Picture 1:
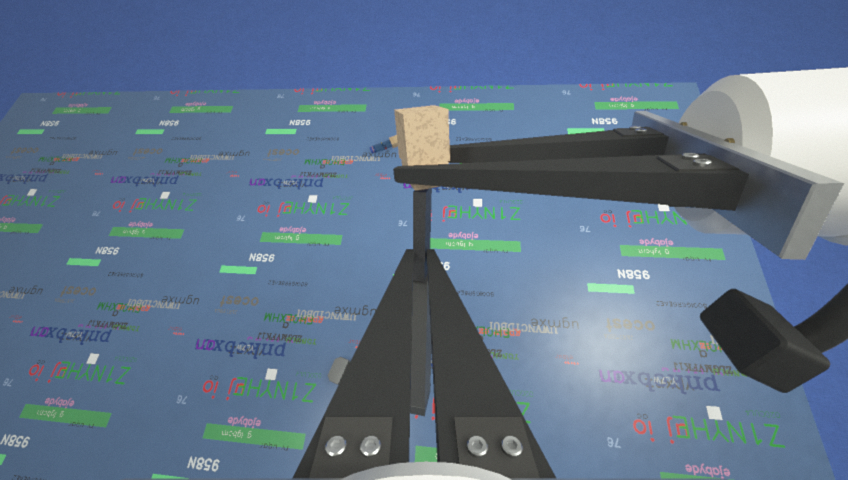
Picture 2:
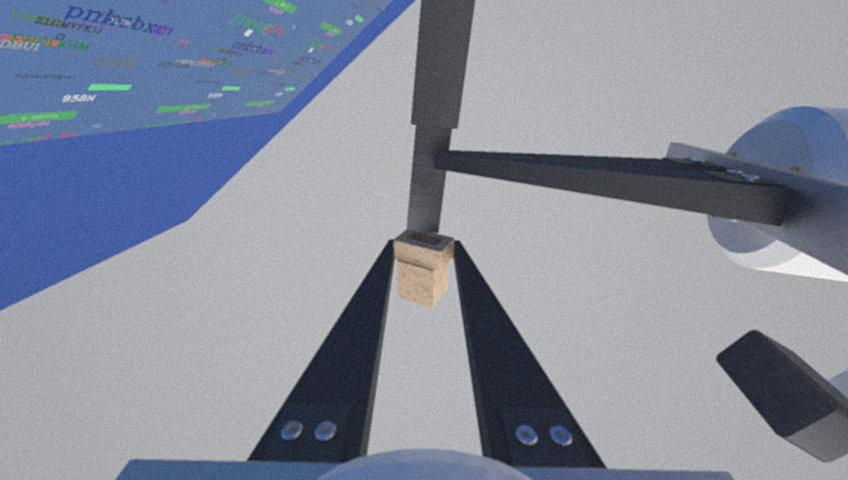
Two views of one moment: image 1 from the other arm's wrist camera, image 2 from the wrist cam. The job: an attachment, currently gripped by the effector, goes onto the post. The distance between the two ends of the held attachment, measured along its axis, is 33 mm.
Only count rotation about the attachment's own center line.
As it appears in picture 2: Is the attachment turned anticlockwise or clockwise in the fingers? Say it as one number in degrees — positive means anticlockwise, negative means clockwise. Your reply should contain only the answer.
-27
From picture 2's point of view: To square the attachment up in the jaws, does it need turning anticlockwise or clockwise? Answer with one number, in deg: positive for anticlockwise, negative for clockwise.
27
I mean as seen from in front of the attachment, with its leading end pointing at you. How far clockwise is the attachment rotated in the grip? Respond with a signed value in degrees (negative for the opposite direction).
27
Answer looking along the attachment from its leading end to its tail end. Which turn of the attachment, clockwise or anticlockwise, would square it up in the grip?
Anticlockwise
